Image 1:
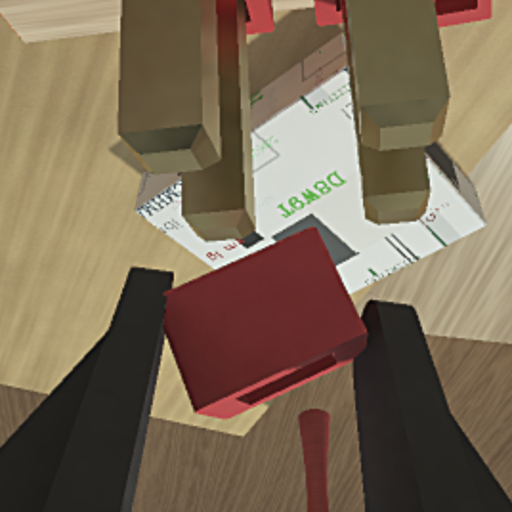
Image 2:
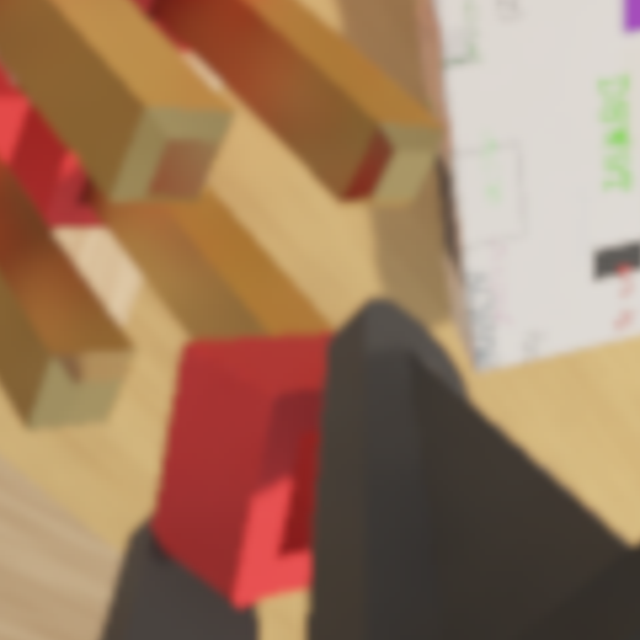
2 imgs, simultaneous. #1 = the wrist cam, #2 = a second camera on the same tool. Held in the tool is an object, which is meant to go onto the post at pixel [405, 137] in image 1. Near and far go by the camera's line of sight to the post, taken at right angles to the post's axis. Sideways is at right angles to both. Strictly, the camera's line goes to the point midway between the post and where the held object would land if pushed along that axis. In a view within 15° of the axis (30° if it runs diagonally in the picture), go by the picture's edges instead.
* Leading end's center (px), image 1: (246, 280)
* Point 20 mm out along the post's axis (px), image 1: (429, 304)
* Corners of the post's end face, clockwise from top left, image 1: (380, 128), (433, 122), (429, 145), (379, 150)
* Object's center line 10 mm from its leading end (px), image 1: (279, 356)
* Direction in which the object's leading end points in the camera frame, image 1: [-0.40, -0.85, 0.34]
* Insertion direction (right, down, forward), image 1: [-0.07, -0.93, 0.36]
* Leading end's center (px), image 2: (245, 433)
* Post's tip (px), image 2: (184, 168)
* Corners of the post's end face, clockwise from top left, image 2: (168, 138), (223, 141), (199, 196), (145, 195)
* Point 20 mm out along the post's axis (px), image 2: (304, 305)
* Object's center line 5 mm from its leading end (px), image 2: (278, 453)
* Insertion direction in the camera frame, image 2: [-0.54, -0.62, 0.56]
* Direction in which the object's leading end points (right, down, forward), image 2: [-0.66, -0.32, 0.68]
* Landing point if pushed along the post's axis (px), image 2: (176, 343)
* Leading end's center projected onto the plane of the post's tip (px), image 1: (242, 180)
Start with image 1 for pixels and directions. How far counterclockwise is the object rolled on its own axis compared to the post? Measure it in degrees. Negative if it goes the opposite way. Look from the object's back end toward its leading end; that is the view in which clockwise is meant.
-1
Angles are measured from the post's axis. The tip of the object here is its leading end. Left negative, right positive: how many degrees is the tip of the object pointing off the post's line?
-20°
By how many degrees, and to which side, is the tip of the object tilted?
20° to the left
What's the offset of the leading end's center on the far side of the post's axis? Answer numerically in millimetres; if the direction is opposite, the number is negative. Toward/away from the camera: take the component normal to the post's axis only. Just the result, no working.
8.5
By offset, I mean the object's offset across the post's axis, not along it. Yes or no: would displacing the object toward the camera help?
Yes
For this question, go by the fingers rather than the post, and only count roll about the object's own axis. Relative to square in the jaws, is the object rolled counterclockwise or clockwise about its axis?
Counterclockwise
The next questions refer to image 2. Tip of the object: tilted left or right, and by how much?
Left by 16°
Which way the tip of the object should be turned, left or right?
It should be turned to the right.
